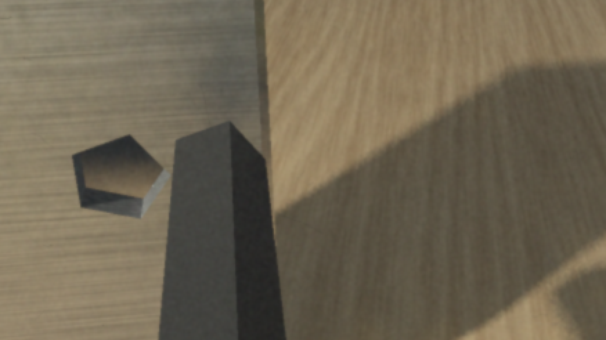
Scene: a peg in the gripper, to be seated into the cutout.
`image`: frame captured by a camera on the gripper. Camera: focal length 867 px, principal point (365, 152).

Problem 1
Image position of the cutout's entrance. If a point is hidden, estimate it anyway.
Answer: (118, 178)

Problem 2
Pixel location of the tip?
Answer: (217, 160)

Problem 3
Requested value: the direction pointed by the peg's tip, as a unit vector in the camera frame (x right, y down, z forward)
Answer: [-0.15, -0.46, 0.88]

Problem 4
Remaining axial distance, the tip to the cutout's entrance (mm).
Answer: 12.1 mm

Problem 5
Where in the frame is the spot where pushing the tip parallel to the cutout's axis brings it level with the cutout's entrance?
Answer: (217, 126)

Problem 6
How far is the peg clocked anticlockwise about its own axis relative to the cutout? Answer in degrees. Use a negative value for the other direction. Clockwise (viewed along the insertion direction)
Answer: 0

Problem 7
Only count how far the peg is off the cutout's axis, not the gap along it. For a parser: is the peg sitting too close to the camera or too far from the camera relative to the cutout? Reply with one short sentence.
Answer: It is too close to the camera.

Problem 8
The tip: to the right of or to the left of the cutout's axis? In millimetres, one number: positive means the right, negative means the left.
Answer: 14.7

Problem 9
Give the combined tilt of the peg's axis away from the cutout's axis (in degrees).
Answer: 0
